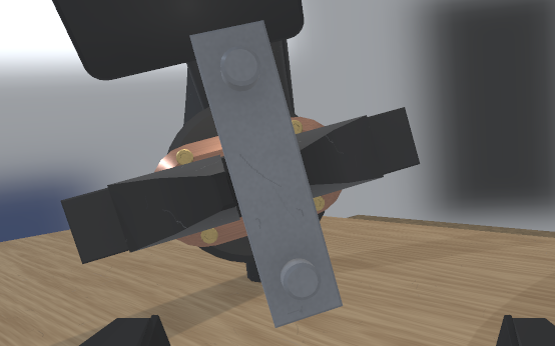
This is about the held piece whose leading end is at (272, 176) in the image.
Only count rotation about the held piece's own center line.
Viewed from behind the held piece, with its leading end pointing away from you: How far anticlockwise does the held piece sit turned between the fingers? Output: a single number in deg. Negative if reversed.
0.8
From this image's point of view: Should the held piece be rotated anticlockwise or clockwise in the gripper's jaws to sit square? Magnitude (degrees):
anticlockwise, 0.8 degrees
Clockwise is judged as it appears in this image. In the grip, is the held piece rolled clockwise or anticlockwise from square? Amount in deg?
clockwise, 0.8 degrees
